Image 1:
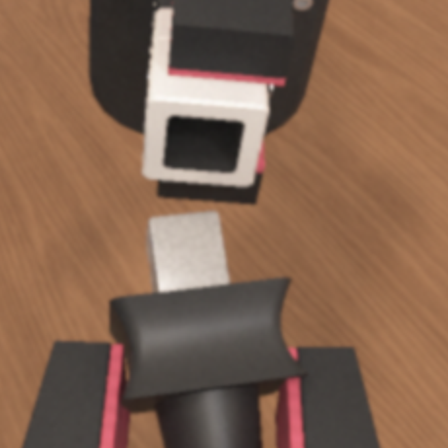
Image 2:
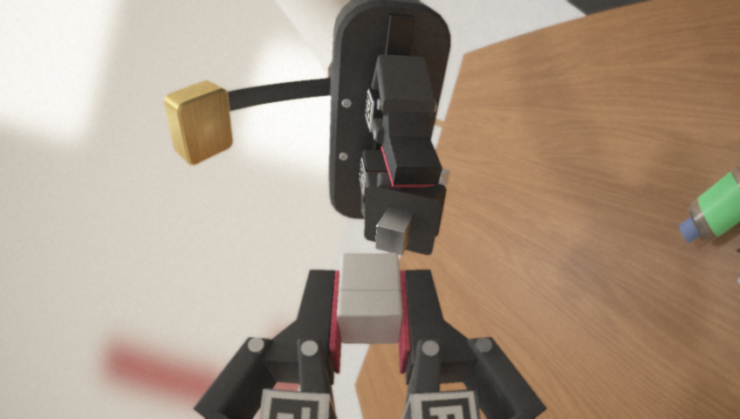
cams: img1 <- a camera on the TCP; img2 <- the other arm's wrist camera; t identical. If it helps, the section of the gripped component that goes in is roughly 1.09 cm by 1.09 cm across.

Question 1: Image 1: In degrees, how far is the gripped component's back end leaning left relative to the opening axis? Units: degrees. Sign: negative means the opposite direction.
-9.9

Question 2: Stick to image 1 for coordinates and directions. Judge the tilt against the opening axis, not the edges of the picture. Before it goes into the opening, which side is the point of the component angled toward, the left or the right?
It's angled toward the left.

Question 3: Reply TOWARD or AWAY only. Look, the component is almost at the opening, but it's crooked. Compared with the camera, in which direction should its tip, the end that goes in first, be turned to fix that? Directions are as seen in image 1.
AWAY

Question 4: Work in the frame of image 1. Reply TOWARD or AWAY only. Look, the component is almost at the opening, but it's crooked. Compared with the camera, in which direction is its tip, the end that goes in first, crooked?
TOWARD

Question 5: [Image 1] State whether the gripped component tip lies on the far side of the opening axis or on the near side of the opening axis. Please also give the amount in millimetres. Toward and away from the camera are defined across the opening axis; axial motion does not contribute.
Far side, 6.9 mm

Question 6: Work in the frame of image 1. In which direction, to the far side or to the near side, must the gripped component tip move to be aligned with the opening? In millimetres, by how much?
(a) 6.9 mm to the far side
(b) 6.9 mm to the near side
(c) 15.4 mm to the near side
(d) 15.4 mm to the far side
b
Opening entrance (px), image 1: (202, 145)
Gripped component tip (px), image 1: (180, 224)
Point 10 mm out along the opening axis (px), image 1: (201, 191)
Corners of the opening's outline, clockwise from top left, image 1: (167, 114), (246, 121), (235, 174), (162, 168)
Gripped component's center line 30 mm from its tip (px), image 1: (208, 413)
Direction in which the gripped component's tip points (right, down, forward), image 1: [-0.15, -0.94, 0.31]
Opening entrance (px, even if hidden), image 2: (369, 269)
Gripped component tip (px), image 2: (389, 241)
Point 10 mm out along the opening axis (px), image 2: (369, 248)
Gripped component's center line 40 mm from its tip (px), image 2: (415, 192)
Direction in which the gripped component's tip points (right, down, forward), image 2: [-0.34, 0.48, -0.81]
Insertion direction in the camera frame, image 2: [0.00, 0.67, -0.74]
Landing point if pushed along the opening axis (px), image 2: (390, 265)
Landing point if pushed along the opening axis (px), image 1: (182, 173)
